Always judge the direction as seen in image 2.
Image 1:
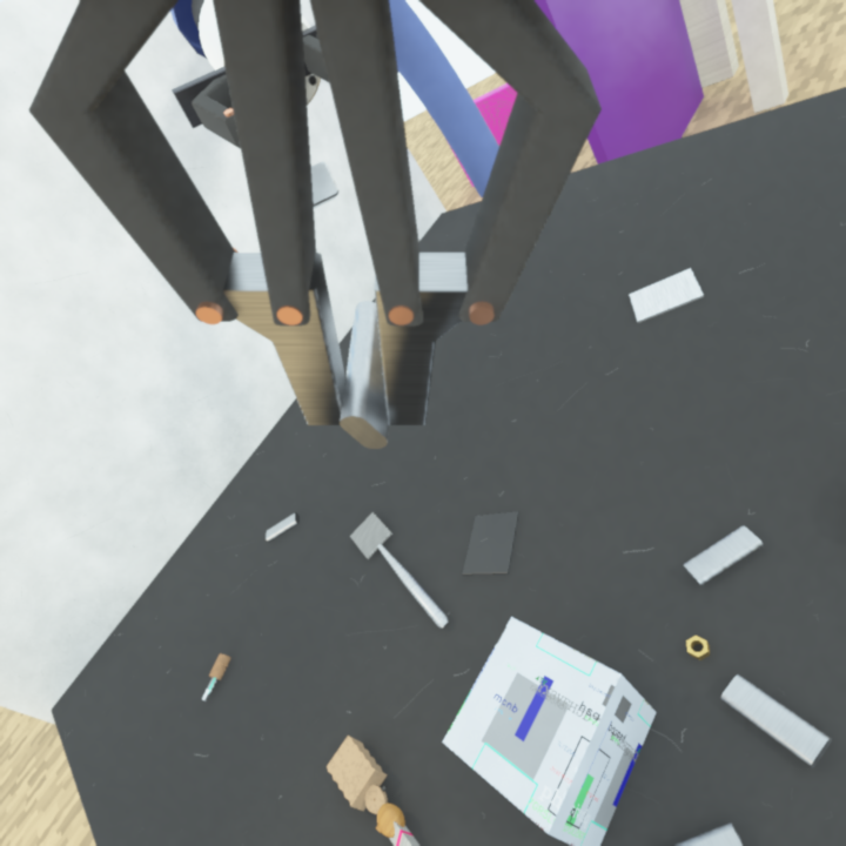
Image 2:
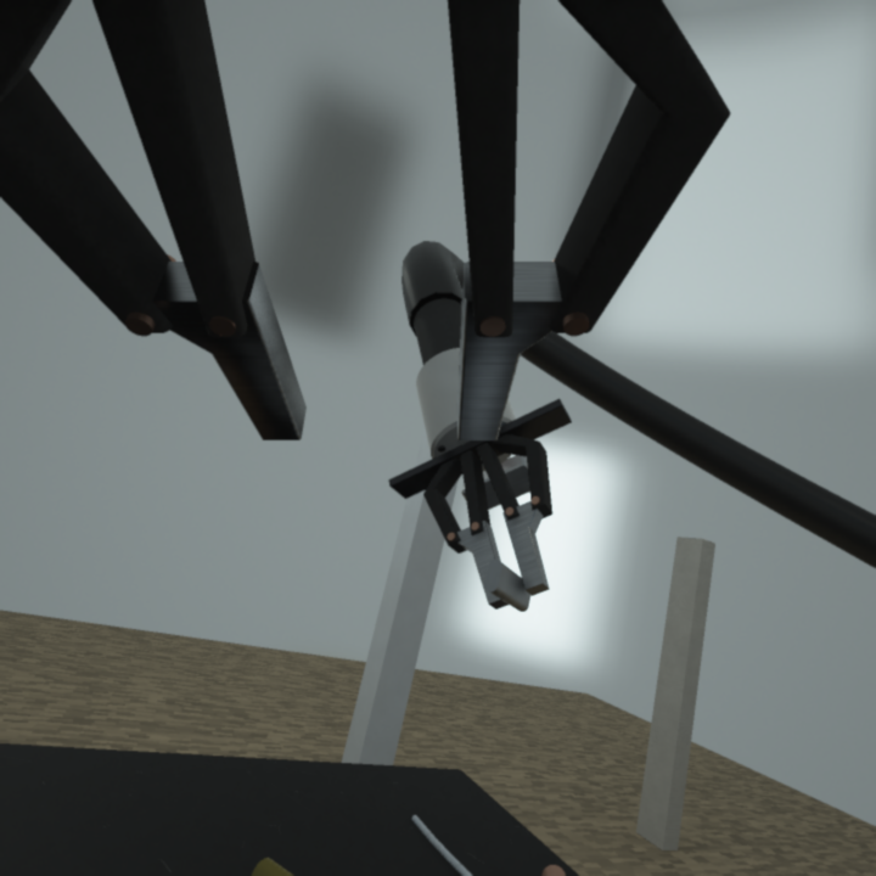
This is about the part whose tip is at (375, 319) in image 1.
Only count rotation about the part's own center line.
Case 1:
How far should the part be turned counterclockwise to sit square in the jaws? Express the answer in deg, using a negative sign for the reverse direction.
29
